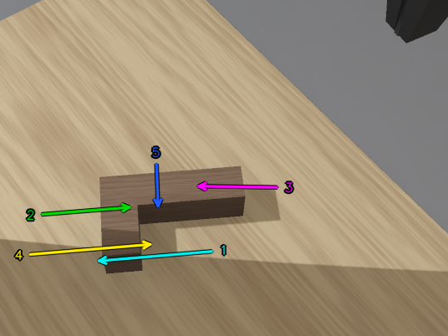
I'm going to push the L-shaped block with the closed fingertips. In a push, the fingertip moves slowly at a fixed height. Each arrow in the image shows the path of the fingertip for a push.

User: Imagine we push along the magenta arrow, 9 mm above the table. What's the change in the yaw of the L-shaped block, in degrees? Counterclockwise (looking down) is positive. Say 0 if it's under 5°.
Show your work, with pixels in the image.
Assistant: The push goes from [276, 187] to [198, 186].
In the image, it goes mostly left.
The center of mass is at [159, 207].
The push's line passes above the center of mass.
Pushing left, above the center of mass, turns it counterclockwise.
Answer: 17
